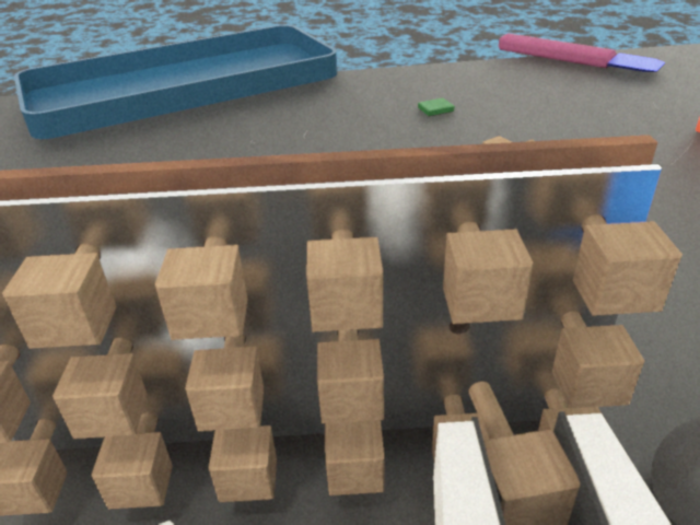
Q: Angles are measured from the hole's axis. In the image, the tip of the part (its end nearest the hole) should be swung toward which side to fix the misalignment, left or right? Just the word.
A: right

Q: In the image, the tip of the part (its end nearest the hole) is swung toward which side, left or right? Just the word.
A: left

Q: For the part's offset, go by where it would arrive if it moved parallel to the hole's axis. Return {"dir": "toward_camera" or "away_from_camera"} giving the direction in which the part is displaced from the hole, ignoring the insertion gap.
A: {"dir": "toward_camera"}
